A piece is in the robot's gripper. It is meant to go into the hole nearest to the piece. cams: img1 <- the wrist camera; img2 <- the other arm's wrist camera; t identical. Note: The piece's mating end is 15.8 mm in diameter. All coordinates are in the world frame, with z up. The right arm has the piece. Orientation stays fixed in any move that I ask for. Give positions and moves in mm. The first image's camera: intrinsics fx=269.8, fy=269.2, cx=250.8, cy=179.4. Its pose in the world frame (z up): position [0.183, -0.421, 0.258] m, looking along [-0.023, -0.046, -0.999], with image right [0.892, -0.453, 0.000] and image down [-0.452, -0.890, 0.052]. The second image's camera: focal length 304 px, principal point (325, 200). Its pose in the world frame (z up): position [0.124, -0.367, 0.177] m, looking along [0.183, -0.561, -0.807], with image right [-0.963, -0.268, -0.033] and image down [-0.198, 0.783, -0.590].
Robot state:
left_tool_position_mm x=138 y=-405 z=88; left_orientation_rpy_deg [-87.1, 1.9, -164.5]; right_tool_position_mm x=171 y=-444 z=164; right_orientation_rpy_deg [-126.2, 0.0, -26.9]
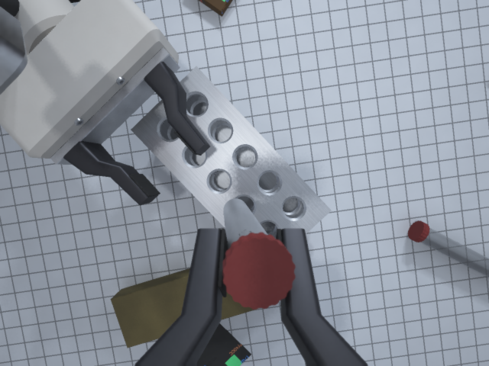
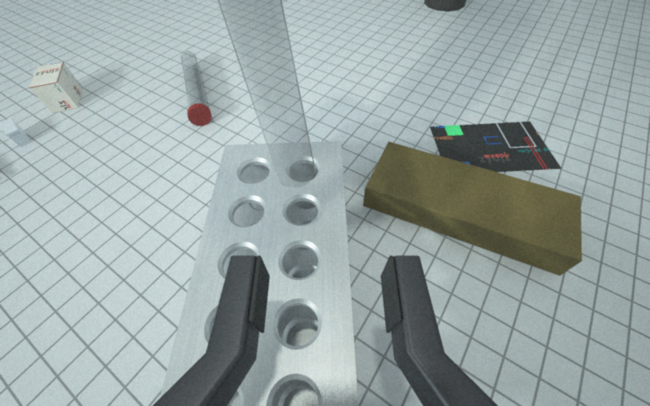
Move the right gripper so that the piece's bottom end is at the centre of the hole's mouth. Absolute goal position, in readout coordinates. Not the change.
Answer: x=174 y=-449 z=132

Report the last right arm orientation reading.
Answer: [-126.2, 0.0, -26.9]
